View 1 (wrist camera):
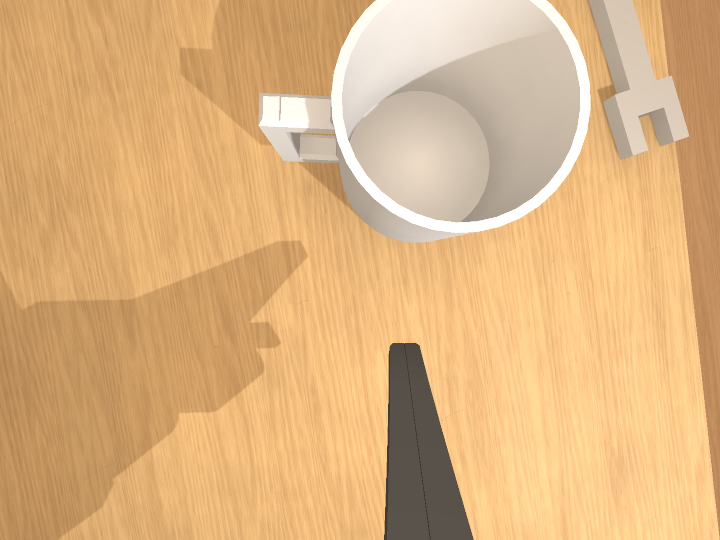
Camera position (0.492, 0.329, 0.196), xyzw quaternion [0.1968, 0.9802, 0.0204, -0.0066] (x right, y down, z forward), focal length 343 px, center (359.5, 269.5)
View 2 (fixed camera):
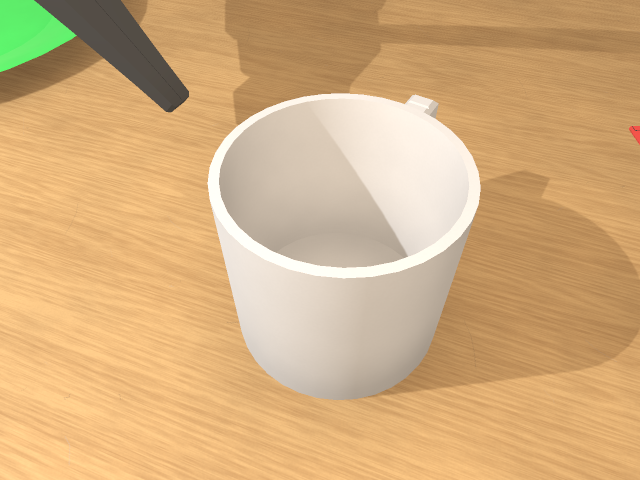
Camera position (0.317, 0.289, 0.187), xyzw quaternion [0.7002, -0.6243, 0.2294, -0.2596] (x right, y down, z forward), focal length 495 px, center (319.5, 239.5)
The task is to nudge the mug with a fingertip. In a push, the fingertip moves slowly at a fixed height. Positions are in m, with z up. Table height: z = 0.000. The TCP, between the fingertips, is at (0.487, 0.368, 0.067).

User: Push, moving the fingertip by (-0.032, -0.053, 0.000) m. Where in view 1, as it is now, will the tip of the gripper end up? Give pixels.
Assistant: (427, 183)

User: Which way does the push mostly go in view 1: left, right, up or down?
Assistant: up

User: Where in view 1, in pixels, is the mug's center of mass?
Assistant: (417, 146)

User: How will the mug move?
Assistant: It slides along with almost no turn.

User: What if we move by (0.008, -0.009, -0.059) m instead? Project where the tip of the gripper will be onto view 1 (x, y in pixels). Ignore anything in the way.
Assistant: (368, 308)

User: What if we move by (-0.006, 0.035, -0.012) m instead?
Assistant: (443, 408)

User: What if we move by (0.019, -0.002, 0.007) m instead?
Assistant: (354, 367)

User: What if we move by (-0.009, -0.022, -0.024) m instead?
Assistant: (394, 279)

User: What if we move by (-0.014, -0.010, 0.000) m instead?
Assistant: (428, 308)

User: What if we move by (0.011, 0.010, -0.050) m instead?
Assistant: (378, 347)

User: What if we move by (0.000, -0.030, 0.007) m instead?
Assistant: (372, 274)
